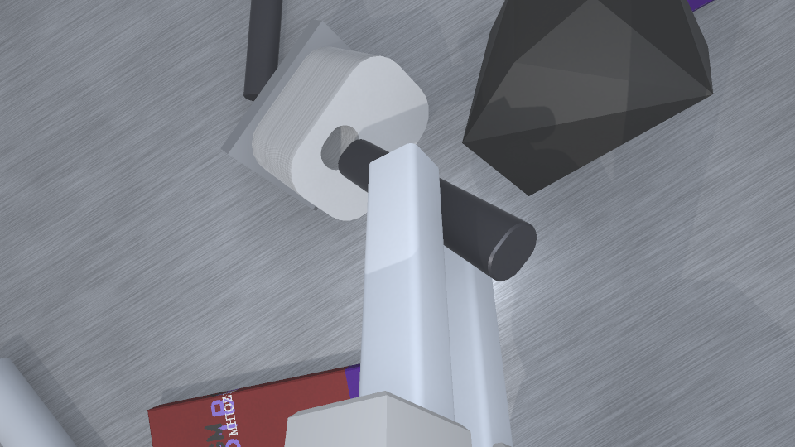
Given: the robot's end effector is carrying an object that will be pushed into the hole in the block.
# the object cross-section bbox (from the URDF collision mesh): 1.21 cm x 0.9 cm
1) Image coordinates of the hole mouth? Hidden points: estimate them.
(340, 147)
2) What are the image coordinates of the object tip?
(355, 158)
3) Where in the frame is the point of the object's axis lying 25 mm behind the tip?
(398, 184)
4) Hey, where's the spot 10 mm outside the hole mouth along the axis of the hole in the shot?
(357, 156)
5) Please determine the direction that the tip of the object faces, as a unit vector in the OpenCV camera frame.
[-0.49, -0.35, 0.80]
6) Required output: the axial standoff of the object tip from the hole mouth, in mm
6.3
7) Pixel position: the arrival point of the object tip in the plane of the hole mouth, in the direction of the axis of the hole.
(344, 153)
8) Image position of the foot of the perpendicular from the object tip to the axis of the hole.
(351, 153)
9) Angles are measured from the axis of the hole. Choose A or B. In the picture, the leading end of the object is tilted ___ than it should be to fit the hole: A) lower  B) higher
B
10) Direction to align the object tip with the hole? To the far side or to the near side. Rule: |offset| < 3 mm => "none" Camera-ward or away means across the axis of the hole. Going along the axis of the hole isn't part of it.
none
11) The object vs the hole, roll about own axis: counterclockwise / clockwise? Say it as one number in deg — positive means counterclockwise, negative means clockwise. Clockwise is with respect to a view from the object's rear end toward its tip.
-2.5
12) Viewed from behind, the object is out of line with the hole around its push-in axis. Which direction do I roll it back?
Counterclockwise
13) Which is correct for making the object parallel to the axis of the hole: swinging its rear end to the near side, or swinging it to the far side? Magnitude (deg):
3.9° to the far side
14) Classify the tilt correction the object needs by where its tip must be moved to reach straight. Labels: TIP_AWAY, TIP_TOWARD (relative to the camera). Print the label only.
TIP_TOWARD
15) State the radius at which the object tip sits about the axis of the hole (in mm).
2.3
